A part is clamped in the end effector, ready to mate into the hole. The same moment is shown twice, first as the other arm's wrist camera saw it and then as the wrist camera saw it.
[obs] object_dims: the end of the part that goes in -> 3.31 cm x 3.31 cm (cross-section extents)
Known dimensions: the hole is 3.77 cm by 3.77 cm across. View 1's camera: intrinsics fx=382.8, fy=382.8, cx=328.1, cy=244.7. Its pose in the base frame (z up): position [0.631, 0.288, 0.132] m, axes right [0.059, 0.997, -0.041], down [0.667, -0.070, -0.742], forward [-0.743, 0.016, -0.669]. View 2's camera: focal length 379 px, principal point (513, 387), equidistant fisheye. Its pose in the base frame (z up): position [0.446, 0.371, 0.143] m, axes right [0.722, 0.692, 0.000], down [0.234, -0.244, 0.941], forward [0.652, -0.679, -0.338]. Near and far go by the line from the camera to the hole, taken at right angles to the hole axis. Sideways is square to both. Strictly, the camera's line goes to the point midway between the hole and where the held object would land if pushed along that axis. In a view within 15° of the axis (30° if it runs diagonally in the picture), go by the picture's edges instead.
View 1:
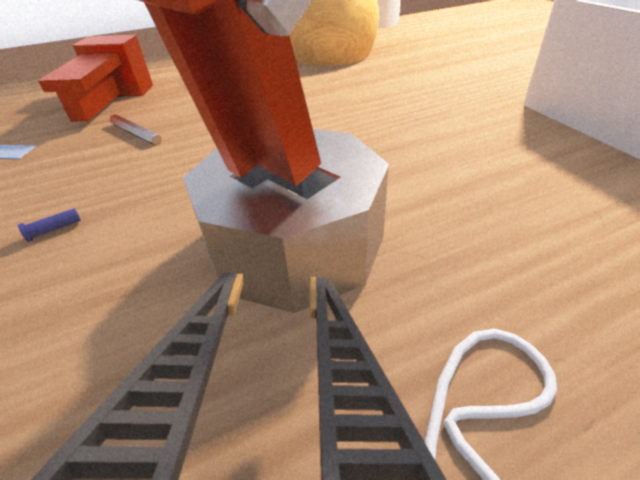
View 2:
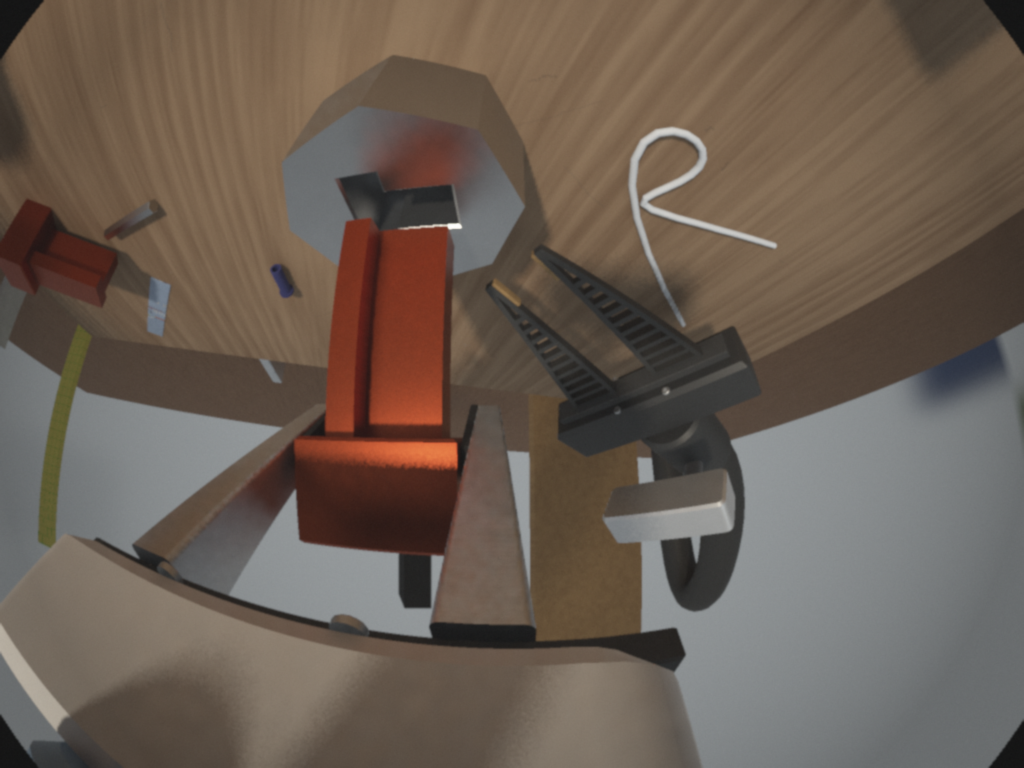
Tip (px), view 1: (281, 160)
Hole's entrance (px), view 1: (292, 172)
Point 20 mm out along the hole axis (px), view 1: (287, 129)
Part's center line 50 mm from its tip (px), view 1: (238, 38)
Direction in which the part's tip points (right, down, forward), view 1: [0.18, 0.61, 0.77]
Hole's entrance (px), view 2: (403, 211)
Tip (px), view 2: (405, 239)
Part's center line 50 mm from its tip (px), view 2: (396, 378)
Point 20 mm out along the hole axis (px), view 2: (393, 253)
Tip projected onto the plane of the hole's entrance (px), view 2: (409, 222)
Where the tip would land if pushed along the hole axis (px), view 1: (283, 178)

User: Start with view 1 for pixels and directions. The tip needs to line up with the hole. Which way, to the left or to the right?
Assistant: Right

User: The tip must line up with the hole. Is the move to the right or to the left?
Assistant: Right

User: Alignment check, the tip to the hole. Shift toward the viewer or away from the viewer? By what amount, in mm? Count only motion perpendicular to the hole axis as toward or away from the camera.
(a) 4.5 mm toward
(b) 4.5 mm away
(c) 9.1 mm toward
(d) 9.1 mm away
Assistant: b

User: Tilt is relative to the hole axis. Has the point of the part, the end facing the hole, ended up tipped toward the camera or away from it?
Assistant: Away from it

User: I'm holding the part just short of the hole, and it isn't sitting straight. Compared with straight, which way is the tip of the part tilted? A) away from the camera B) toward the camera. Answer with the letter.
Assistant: A

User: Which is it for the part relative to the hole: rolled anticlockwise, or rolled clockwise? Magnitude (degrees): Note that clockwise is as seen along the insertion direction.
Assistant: Clockwise, 1 degree

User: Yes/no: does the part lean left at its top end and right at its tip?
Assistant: yes

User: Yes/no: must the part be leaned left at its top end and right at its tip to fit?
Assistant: no

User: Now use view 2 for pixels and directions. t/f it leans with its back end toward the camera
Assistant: false

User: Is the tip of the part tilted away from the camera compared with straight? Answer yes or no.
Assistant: no

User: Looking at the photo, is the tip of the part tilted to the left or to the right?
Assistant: To the left.

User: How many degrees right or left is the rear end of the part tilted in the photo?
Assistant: 5° right.
